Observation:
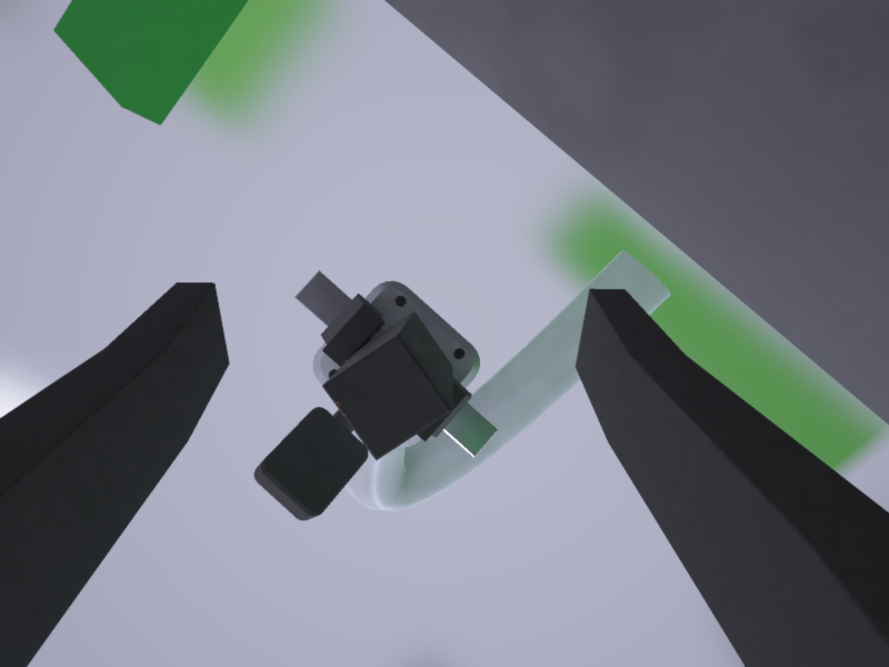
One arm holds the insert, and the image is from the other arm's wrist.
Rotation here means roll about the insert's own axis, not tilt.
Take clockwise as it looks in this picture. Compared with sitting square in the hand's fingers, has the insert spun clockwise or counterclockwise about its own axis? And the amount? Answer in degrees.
14° clockwise

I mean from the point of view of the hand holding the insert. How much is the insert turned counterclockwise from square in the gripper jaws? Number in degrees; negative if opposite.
14

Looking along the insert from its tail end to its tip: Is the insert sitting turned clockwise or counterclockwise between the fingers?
Counterclockwise

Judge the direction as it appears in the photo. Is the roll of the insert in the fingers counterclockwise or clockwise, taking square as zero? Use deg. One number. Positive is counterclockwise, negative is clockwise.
-14
